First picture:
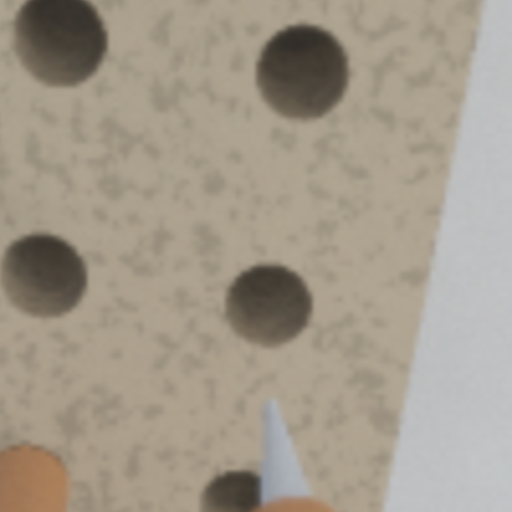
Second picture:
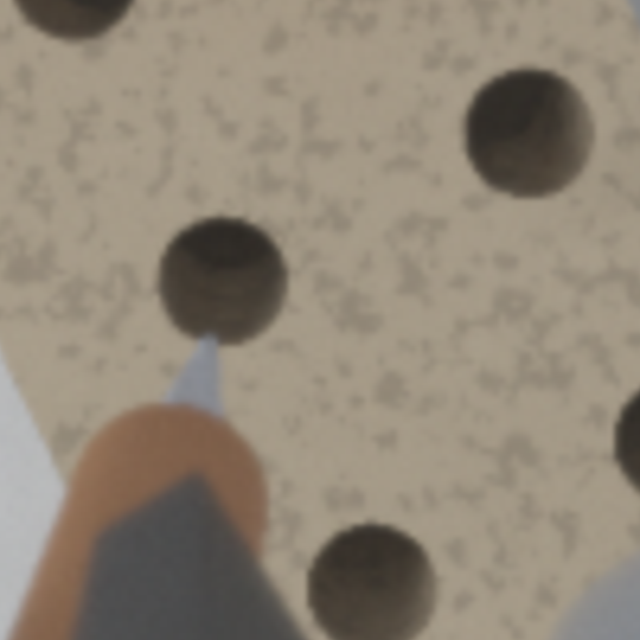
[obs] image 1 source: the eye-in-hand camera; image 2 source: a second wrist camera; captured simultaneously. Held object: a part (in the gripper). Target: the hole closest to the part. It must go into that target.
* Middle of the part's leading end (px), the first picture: (270, 404)
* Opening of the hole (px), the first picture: (268, 305)
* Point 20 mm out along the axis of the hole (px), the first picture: (270, 366)
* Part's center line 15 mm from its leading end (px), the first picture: (279, 460)
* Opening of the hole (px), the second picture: (222, 281)
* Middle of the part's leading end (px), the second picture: (208, 345)
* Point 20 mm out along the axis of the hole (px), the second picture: (218, 333)
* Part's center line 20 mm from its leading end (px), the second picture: (188, 424)
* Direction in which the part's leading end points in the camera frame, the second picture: [0.07, -0.02, 1.00]
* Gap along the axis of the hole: 28.6 mm
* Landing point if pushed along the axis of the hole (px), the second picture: (215, 269)
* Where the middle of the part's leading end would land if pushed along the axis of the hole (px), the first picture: (267, 314)

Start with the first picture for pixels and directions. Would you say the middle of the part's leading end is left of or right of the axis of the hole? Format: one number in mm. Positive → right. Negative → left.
-0.1

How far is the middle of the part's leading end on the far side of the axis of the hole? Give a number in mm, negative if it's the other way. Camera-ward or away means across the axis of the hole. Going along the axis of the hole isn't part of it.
1.2

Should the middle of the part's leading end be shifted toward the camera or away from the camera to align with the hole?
Toward

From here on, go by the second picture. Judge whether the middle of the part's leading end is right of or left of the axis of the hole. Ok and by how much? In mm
0.6 mm left

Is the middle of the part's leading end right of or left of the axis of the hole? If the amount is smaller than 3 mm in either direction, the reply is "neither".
neither
